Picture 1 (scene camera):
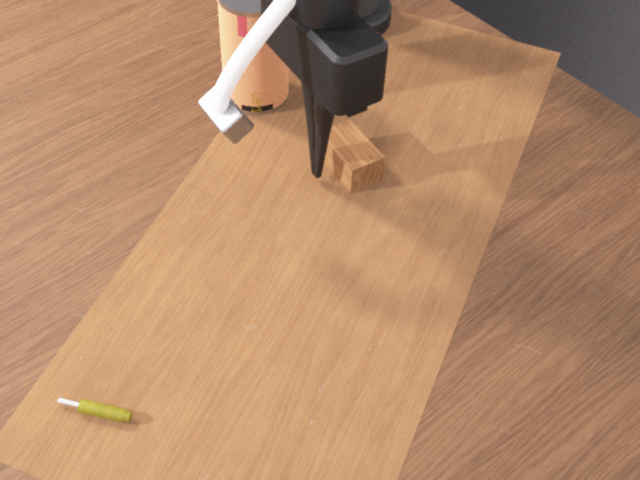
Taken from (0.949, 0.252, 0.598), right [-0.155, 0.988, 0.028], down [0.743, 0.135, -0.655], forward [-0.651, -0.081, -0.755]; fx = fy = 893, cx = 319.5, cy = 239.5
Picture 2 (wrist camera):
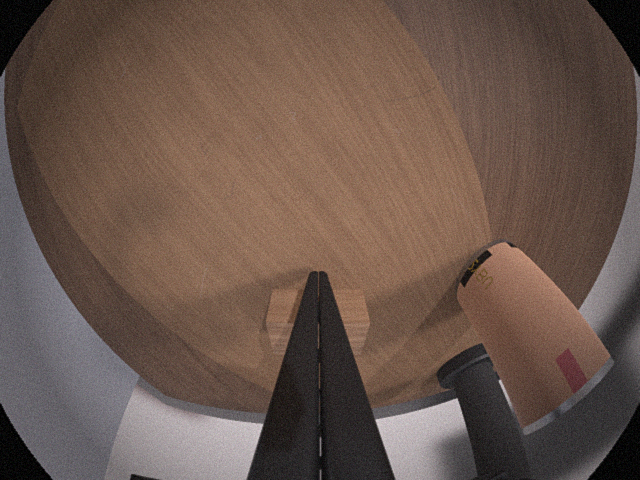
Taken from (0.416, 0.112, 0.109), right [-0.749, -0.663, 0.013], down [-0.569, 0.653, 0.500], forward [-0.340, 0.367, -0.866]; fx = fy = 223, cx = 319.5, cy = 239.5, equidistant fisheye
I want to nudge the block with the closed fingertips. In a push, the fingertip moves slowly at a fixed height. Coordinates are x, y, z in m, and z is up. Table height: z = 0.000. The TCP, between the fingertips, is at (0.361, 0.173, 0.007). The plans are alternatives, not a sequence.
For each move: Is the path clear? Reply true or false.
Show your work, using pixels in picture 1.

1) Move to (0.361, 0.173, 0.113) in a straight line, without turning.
Path of the gripper's tip: (316, 175) to (319, 86)
Height above the table: 0.007 m to 0.113 m
Nothing is in the way.
Answer: true

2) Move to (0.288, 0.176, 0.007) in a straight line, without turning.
Path of the gripper's tip: (316, 175) to (330, 123)
Height above the table: 0.007 m to 0.007 m
After 0.024 m, a finger hits the block at (321, 136).
Answer: false
